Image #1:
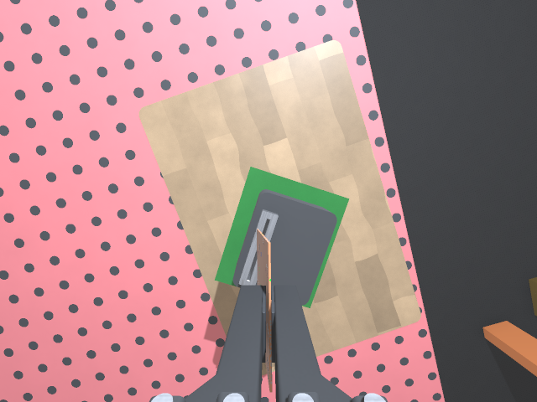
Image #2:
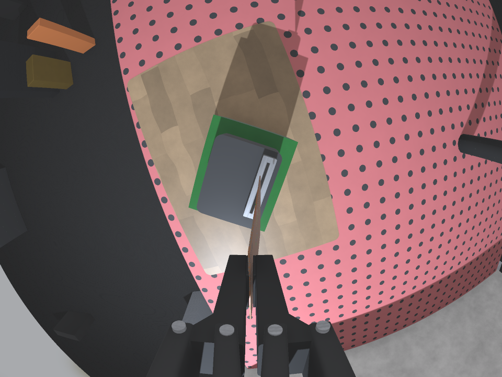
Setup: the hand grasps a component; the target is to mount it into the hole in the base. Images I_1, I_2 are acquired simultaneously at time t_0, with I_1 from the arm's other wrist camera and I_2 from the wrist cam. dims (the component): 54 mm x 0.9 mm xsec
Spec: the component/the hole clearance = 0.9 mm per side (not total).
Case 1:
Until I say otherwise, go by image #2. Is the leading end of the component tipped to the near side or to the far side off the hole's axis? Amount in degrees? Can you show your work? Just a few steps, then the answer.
Leading end at (259, 206)
50 mm back along its center line: (255, 246)
If it were straight, that would be at (260, 236)
The difference has a component of 10.7 px to the far side
At about 1.41 px/mm, that's 10.7 / 1.41 = 7.6 mm
Its rear end leans asin(7.6 / 50) = 9° that way, so its leading end points to the near side
Final answer: near side, 9°
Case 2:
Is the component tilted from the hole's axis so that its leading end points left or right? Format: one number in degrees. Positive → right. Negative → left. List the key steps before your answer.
Leading end at (259, 206)
50 mm back along its center line: (255, 246)
If it were straight, that would be at (260, 236)
The difference has a component of 5.2 px left
At about 1.64 px/mm, that's 5.2 / 1.64 = 3.2 mm
Its rear end leans asin(3.2 / 50) = 4° that way, so its leading end points right
Final answer: +4
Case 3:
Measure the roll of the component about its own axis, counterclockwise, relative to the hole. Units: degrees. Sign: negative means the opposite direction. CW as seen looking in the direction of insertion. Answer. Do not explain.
+18
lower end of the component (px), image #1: (257, 268)
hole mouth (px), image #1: (258, 250)
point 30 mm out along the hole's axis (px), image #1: (258, 262)
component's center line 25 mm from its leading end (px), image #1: (260, 277)
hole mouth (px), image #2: (259, 189)
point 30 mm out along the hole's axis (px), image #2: (259, 198)
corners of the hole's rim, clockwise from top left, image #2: (267, 162), (269, 163), (252, 213), (249, 212)
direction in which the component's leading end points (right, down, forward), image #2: [0.09, -0.42, 0.90]
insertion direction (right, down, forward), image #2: [0.03, -0.28, 0.96]
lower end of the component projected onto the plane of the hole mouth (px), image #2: (259, 190)
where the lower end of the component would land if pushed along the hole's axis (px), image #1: (258, 248)
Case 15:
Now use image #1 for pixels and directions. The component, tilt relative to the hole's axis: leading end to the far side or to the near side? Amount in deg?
far side, 9°
